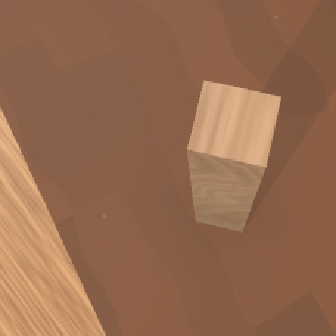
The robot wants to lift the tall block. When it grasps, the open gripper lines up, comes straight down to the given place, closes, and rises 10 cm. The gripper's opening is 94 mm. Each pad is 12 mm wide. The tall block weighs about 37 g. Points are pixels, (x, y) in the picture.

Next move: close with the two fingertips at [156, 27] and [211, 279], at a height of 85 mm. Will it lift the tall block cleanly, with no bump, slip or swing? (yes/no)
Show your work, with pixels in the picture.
Way in: clear.
The fingers overlap it by 41 mm from their tips.
They only catch its edge, so the first finger pushes it aside.
Answer: no
